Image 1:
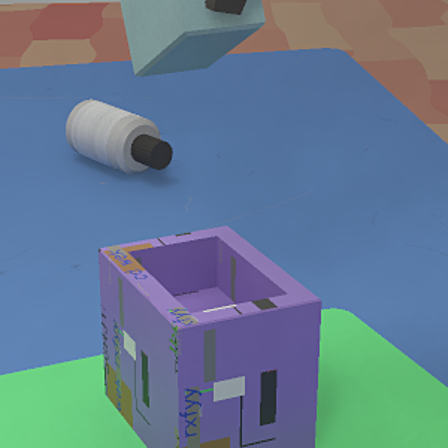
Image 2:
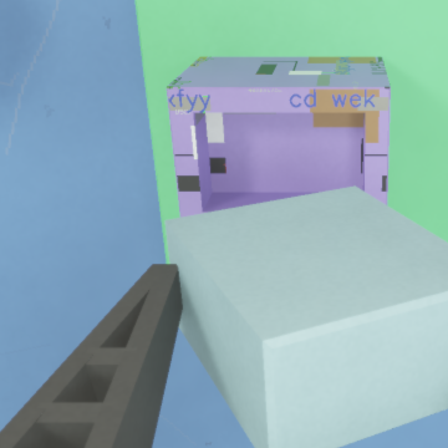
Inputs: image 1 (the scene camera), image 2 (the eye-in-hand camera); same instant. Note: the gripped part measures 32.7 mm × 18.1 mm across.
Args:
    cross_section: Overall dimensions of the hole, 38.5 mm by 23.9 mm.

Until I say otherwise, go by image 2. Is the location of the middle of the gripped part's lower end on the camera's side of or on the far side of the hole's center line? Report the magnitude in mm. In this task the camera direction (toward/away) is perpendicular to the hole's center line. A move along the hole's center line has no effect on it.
Camera's side, 1.0 mm

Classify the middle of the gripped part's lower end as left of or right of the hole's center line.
Right

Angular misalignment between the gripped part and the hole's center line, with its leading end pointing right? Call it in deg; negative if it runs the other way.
-27

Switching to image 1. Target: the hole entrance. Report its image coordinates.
(204, 272)

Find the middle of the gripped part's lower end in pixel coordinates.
(197, 53)

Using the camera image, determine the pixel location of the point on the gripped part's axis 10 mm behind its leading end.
(188, 6)

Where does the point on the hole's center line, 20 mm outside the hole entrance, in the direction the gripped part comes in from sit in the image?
(204, 190)

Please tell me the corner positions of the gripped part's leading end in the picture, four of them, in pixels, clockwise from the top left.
(139, 77), (187, 36), (261, 27), (207, 68)

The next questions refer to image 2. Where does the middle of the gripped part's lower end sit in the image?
(266, 251)

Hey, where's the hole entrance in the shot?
(281, 163)

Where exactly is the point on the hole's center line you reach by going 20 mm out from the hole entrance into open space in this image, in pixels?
(273, 193)

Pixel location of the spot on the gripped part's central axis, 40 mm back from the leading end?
(392, 372)

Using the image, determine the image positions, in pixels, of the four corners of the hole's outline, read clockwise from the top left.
(193, 112), (365, 112), (364, 212), (202, 212)

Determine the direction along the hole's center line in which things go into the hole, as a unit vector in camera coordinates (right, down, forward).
[0.00, -0.43, 0.90]

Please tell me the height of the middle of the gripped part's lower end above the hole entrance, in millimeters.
50.1 mm

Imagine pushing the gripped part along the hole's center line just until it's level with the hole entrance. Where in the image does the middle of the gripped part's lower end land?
(288, 161)

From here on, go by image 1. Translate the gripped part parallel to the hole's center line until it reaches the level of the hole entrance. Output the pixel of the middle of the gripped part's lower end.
(199, 270)
